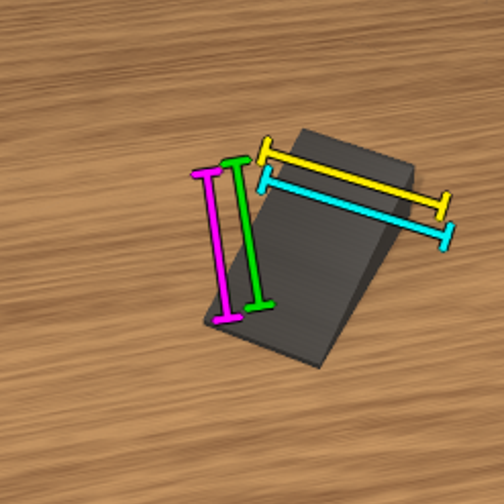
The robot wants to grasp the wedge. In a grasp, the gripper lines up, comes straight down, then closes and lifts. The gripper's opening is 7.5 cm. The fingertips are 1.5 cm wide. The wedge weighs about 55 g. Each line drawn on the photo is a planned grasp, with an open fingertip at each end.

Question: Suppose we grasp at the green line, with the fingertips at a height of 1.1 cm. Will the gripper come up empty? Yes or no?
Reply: Yes
